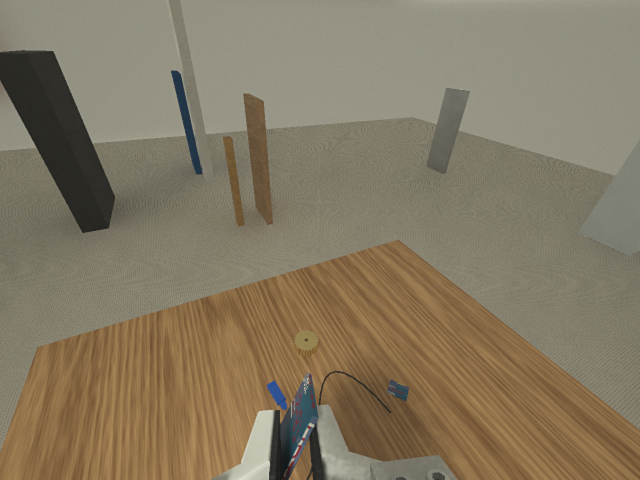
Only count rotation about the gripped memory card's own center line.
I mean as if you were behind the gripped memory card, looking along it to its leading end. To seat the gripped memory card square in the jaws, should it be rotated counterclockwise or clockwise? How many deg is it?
counterclockwise, 30°

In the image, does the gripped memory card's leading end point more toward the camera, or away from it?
away

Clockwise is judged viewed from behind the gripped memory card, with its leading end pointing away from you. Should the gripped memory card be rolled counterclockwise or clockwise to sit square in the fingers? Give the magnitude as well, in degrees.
counterclockwise, 30°
